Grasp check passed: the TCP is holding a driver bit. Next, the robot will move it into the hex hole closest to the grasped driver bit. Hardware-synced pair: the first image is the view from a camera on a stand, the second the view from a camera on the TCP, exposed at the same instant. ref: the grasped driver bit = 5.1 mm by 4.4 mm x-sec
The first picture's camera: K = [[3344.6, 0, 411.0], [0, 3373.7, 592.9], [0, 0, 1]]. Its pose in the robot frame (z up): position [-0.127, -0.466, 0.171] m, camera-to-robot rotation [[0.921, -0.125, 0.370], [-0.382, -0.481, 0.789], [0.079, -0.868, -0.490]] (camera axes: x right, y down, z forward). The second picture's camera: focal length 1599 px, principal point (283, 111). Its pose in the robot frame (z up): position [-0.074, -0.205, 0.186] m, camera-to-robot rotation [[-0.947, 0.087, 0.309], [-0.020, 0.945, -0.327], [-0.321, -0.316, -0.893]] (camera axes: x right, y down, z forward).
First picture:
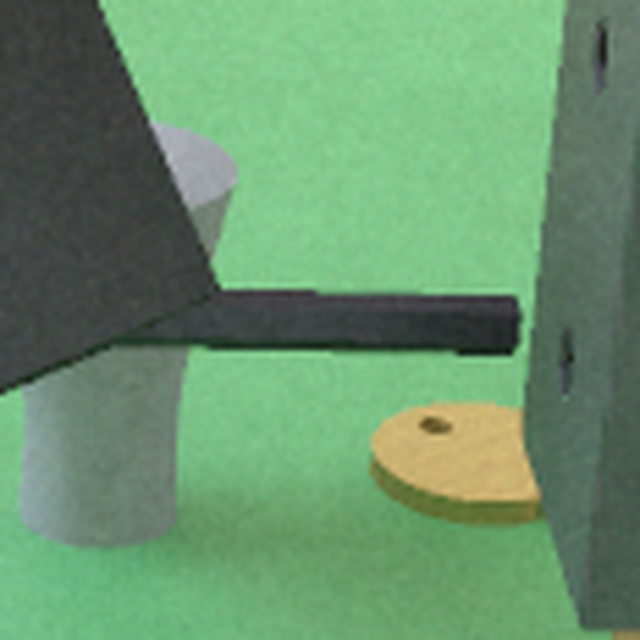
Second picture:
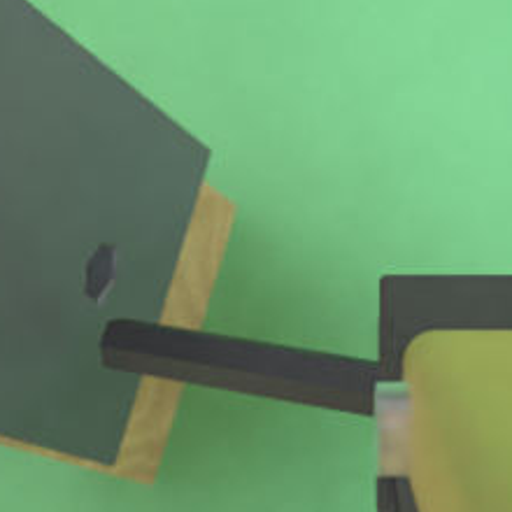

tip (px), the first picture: (516, 326)
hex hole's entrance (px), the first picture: (565, 361)
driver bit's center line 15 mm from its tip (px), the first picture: (344, 321)
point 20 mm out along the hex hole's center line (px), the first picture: (328, 355)
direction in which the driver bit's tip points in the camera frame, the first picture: [0.98, 0.01, 0.22]
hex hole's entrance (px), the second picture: (102, 273)
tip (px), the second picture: (111, 342)
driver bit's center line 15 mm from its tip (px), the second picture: (256, 367)
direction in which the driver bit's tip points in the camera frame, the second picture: [-0.91, -0.10, 0.40]
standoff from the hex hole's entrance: 3.3 mm
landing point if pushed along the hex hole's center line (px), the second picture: (81, 334)
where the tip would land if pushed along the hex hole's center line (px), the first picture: (554, 327)
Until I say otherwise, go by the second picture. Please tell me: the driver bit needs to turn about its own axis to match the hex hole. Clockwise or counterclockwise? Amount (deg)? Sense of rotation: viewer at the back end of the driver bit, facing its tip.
18 degrees clockwise
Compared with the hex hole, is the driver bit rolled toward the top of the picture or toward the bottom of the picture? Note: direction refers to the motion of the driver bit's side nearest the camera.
down
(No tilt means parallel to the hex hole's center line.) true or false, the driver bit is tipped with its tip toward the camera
false
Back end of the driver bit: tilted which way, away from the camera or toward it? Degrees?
Toward the camera, 2°
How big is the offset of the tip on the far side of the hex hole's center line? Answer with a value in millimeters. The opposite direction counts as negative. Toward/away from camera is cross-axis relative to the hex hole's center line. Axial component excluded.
-0.8
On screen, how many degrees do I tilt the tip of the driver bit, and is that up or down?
4°, up
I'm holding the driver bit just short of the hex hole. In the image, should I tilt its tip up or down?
Up
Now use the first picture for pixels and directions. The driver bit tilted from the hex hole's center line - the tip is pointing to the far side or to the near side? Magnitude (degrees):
5 degrees to the far side
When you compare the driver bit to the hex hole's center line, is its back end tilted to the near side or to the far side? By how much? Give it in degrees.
5 degrees to the near side
